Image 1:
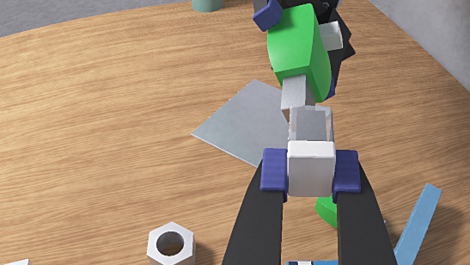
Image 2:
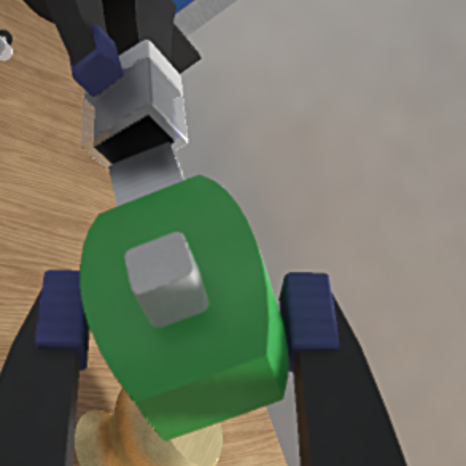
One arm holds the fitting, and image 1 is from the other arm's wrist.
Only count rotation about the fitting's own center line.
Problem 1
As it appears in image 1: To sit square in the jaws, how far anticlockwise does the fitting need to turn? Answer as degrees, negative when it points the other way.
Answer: 19
